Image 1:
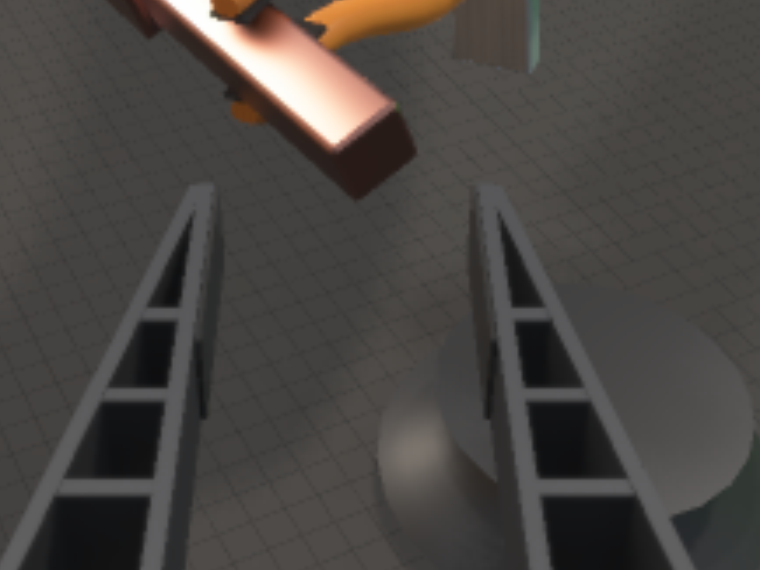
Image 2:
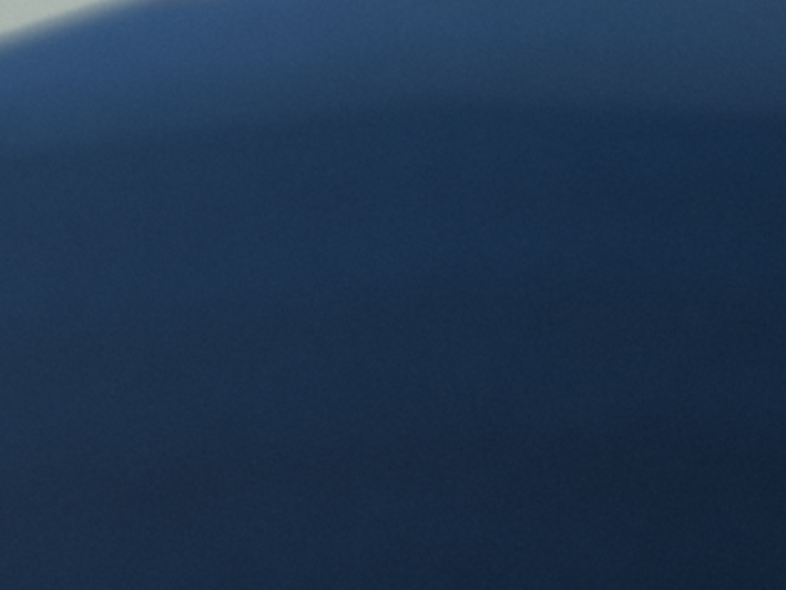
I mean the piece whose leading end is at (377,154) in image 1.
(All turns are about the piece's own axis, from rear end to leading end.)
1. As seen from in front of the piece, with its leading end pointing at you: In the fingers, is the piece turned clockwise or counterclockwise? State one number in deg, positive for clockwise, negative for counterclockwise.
-15
